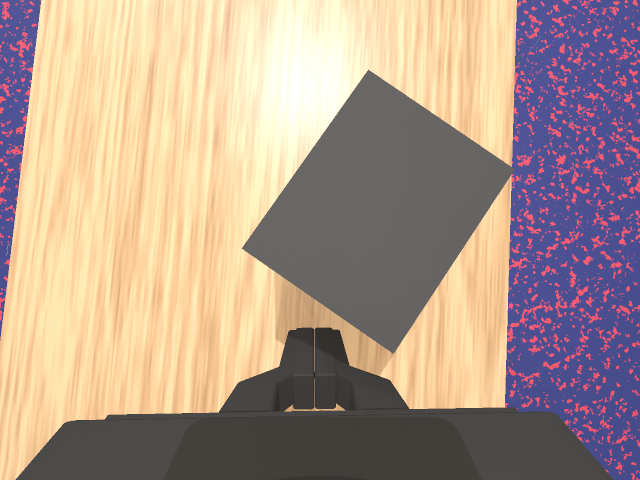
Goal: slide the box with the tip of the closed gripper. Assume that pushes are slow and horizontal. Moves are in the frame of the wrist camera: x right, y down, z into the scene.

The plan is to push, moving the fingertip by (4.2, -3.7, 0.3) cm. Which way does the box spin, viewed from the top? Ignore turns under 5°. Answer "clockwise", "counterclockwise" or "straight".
counterclockwise

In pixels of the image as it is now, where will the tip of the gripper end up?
(403, 262)

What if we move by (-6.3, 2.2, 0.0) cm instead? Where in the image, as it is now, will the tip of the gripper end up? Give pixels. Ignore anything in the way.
(177, 391)

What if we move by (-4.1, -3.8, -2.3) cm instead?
(204, 264)
